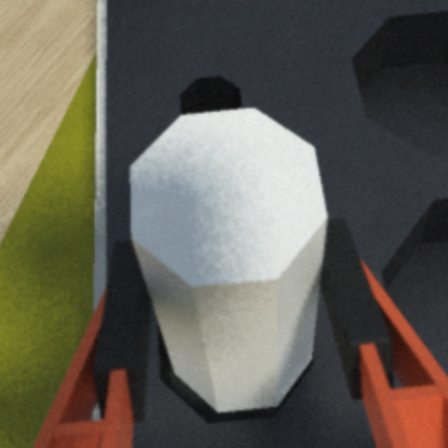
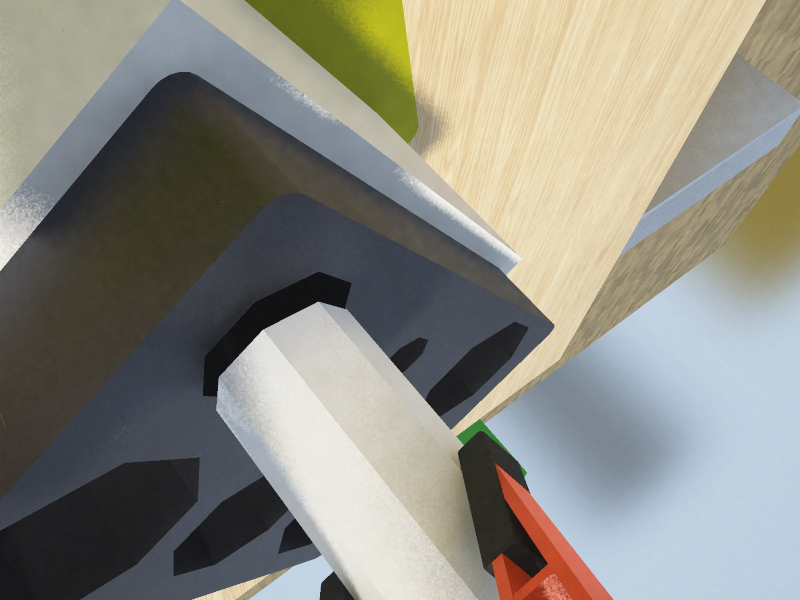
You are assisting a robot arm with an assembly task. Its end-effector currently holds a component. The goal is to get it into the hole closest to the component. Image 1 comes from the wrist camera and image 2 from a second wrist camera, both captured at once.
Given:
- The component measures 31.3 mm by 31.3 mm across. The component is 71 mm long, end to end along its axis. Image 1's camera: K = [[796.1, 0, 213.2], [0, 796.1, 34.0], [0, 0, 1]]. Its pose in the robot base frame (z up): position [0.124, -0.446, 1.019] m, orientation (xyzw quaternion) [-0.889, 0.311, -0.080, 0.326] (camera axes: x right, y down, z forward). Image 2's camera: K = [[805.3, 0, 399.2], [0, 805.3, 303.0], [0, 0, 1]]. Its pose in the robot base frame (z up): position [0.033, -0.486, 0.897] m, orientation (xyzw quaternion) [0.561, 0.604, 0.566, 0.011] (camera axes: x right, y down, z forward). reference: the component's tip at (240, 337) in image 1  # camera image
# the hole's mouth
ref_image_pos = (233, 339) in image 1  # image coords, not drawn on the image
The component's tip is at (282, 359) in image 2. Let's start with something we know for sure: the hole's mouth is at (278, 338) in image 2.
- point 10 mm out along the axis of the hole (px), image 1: (231, 324)
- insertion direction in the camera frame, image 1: [0.06, 0.63, 0.77]
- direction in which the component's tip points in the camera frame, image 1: [0.06, 0.63, 0.77]
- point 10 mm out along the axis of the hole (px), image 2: (306, 372)
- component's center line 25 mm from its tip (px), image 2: (355, 450)
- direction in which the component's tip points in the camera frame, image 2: [-0.62, -0.70, 0.36]
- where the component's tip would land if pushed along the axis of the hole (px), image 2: (270, 343)
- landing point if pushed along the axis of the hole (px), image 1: (241, 344)
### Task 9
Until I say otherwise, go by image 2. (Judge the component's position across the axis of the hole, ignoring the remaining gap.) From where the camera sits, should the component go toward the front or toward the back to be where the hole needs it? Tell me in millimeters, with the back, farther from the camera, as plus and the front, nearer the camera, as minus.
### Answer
+1 mm
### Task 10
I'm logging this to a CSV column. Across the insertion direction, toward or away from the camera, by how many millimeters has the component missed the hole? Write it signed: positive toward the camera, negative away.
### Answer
1
